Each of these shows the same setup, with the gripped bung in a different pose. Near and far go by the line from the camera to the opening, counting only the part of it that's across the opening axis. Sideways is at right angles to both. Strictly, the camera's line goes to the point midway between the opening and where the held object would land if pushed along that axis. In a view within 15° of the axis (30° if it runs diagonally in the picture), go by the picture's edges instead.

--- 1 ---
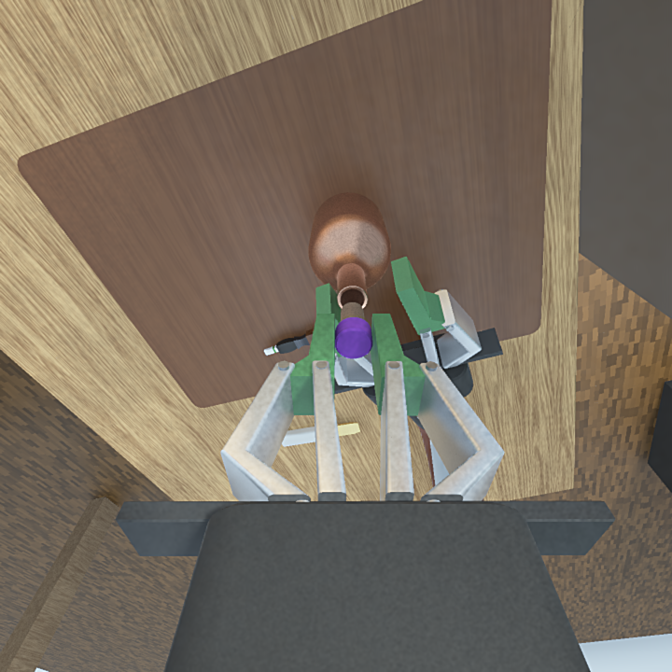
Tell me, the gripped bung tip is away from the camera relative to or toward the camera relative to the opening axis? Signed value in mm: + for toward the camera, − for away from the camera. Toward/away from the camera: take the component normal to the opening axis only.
-4.2

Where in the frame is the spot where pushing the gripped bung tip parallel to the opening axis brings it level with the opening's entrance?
(351, 306)

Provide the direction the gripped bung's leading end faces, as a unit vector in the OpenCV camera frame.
[0.00, -0.59, 0.81]

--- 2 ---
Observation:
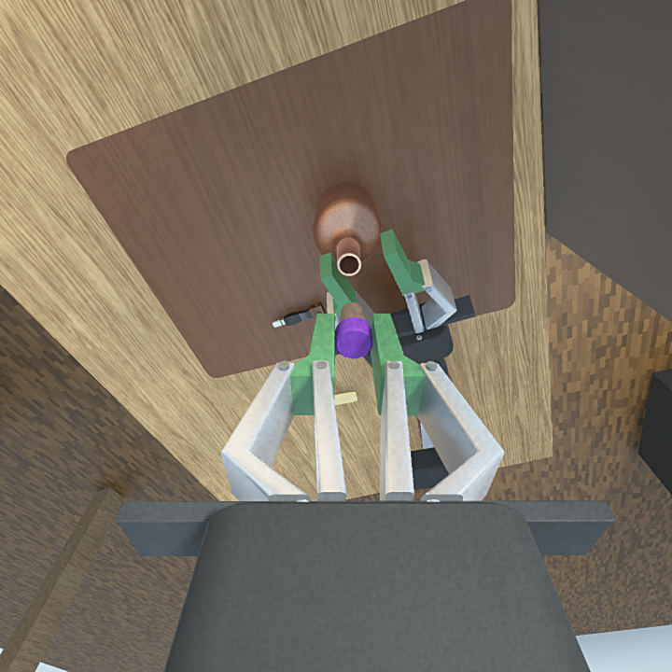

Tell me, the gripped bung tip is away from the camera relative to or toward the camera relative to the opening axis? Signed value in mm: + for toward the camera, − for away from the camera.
0.0

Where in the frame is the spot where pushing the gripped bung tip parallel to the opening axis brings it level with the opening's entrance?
(349, 264)

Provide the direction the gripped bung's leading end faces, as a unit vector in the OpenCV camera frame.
[-0.01, -0.59, 0.81]

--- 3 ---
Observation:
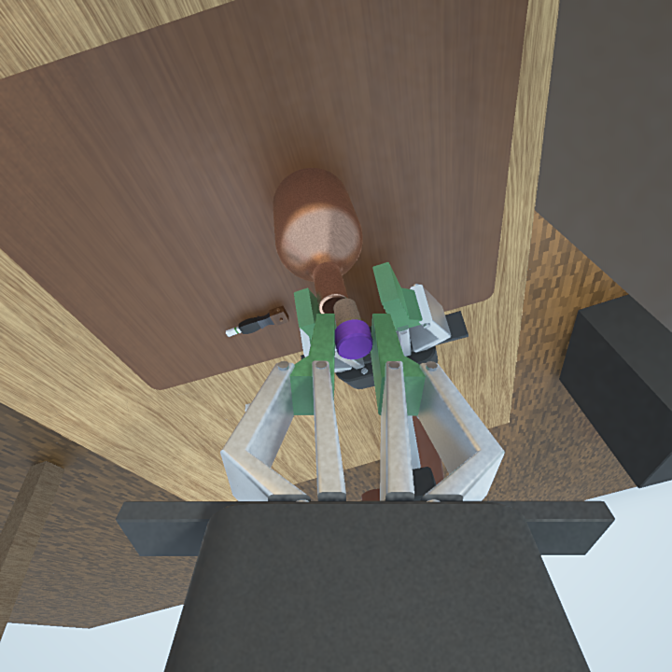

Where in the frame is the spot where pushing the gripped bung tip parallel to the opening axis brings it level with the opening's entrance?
(344, 305)

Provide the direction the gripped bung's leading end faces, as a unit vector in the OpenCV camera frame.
[-0.16, -0.72, 0.68]

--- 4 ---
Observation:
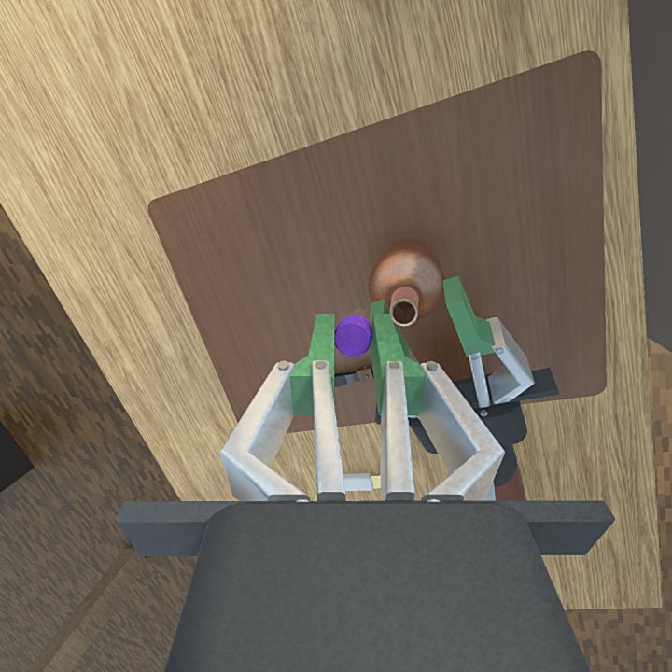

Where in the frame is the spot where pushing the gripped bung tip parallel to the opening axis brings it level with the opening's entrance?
(364, 308)

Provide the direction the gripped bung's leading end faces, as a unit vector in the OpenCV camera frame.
[0.17, -0.38, 0.91]

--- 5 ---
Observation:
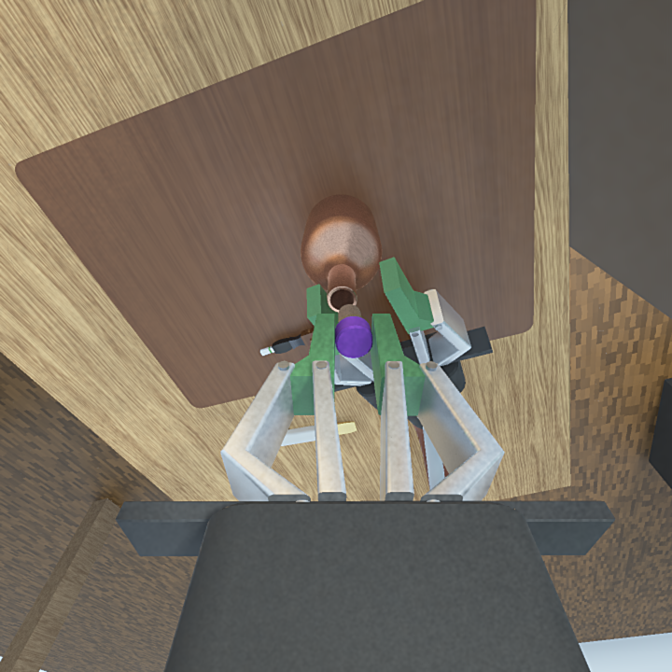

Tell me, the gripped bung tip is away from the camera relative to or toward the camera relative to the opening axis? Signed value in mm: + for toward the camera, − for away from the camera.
-3.6

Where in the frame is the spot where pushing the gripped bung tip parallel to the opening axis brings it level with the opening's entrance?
(348, 305)

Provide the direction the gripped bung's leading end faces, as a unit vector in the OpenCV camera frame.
[-0.06, -0.52, 0.85]

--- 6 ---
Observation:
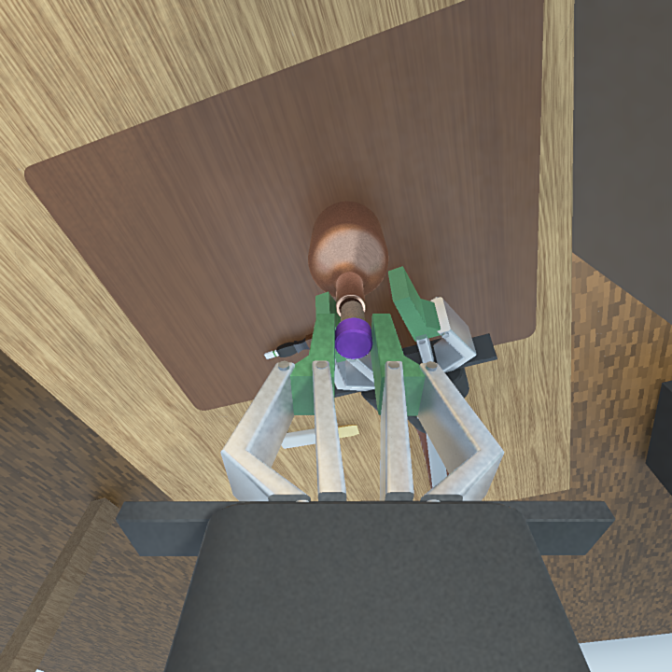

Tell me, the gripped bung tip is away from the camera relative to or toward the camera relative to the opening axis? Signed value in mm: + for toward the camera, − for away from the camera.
4.1

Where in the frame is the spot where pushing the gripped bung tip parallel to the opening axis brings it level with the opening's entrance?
(351, 302)

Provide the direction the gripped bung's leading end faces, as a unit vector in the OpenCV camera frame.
[0.00, -0.63, 0.78]

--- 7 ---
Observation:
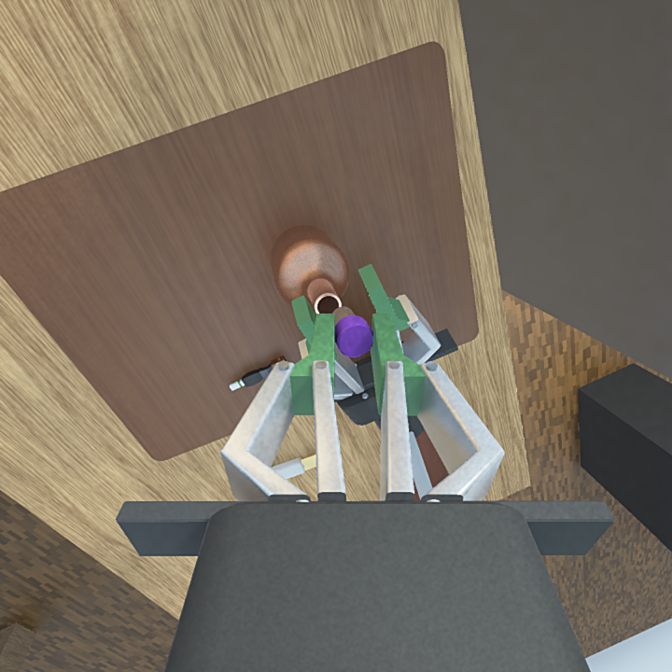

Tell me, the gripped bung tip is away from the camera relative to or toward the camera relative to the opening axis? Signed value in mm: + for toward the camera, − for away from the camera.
0.7

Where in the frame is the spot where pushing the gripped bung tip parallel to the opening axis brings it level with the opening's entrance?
(334, 302)

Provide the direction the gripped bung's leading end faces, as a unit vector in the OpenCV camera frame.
[-0.21, -0.45, 0.87]
